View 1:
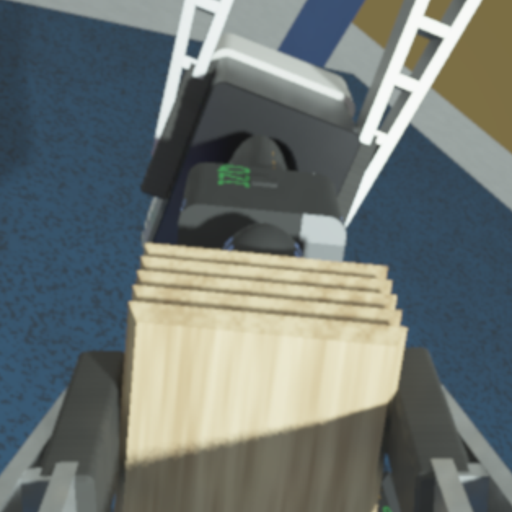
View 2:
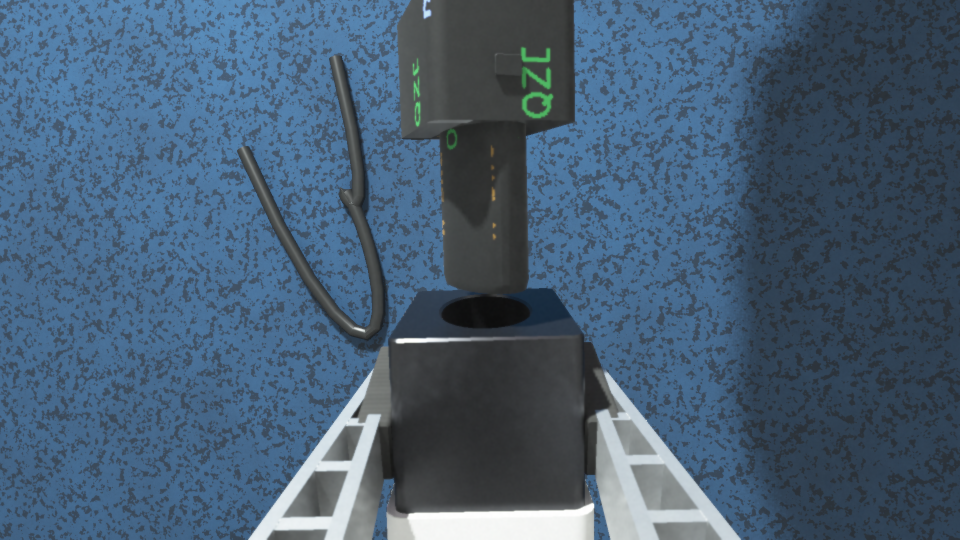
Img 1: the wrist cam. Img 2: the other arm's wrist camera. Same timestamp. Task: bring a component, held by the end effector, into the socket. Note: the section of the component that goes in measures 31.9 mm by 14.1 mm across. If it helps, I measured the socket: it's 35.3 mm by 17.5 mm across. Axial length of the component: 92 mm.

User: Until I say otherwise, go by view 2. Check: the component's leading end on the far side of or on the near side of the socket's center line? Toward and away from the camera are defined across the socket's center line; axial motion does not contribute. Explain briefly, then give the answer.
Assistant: View 2: tip at (484, 283), socket at (485, 308)
View 1: tip at (252, 209), socket at (245, 217)
Let g be the gap along the axis, d the offset away from view 2's camera, and s the offset to the right in view 2
s ≈ -0.1 mm
In view 2 it looks 5.0 mm out along the axis: 0.98 g + 0.19 d = 5.0
In view 1 it looks -1.6 mm out along the axis: 0.32 g + 0.89 d - 0.33 s = -1.6
Solving: g = 5.9 mm, d = -3.9 mm
=> Near side
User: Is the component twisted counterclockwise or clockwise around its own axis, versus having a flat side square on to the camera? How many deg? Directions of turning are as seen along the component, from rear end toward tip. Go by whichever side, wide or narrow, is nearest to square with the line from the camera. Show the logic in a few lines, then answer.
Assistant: Across its tip, its midline runs from (450, 285) to (517, 280)
Square to the camera, that would run from (449, 283) to (518, 282)
So it's rolled about 16° counterclockwise
=> 16 degrees counterclockwise
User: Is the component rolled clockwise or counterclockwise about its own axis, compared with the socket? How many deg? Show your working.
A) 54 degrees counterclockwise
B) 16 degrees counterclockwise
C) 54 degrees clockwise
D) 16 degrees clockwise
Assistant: Across its tip, its midline runs from (450, 285) to (517, 280)
Matched to the socket, that would run from (449, 283) to (518, 282)
So it's rolled about 16° counterclockwise
=> B
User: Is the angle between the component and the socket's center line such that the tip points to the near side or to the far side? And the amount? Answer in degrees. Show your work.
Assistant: Tip at (484, 283)
30 mm back along its center line: (480, 123)
If it were straight, that would be at (480, 123)
The difference has a component of 0.2 px to the far side
At about 0.53 px/mm, that's 0.2 / 0.53 = 0.4 mm
Its rear end leans asin(0.4 / 30) = 1° that way, so its tip points to the near side
=> 1 degree to the near side
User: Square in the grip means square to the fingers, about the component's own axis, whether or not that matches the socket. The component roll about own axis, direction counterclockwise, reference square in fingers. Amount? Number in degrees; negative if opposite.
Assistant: -6
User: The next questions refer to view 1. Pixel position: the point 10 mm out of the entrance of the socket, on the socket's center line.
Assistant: (244, 233)
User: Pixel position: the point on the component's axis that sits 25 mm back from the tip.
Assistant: (252, 255)
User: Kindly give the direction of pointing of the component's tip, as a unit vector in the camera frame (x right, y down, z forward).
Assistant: [0.01, -0.33, 0.94]
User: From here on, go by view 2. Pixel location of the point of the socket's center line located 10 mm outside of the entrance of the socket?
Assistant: (484, 258)
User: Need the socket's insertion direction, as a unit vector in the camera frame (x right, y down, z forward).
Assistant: [0.02, 0.99, 0.13]
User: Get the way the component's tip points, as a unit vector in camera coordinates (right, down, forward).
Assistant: [0.03, 0.99, 0.11]
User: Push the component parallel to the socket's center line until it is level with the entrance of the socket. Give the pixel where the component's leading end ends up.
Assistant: (484, 312)
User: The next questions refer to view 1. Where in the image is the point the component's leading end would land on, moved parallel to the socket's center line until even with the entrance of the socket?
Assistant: (252, 201)
